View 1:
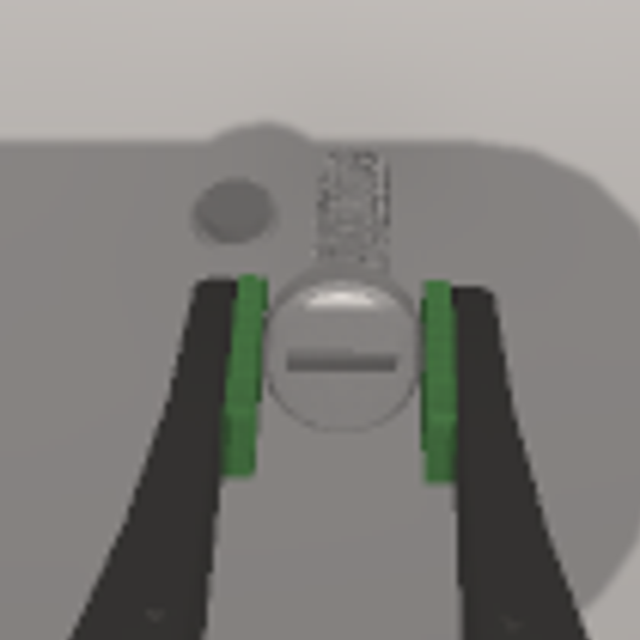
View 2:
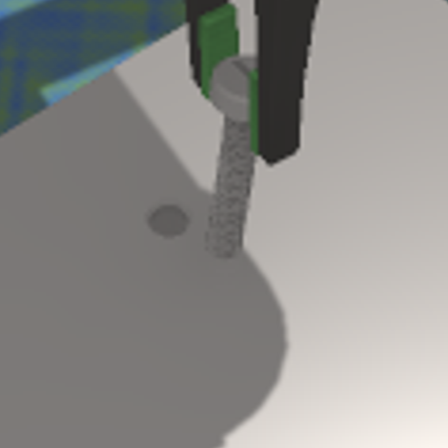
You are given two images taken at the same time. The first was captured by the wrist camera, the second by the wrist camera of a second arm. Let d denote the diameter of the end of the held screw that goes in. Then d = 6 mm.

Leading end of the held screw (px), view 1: (355, 176)
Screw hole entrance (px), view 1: (235, 218)
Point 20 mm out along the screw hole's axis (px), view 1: (246, 358)
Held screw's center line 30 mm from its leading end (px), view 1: (344, 322)
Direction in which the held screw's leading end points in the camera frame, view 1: [0.01, -0.19, 0.98]
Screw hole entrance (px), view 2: (168, 217)
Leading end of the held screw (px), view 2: (223, 247)
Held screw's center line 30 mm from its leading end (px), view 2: (245, 109)
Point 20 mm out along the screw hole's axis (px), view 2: (167, 146)
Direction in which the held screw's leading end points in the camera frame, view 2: [-0.09, 0.69, 0.72]
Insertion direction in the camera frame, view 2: [0.01, 0.53, 0.85]
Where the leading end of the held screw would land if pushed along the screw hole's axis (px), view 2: (223, 249)
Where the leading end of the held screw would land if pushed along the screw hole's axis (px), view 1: (354, 172)

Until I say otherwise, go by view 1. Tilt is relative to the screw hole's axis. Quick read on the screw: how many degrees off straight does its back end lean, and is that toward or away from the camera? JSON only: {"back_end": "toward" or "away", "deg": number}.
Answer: {"back_end": "toward", "deg": 12}

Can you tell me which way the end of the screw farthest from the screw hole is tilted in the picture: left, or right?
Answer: Left

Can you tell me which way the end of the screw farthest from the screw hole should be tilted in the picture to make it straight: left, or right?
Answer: Right

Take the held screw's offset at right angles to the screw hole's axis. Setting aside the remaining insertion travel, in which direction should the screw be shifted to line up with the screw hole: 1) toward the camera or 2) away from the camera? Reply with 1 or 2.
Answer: 2

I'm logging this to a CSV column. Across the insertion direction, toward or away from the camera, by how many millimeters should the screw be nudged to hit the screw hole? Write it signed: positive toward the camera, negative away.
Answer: -3.0
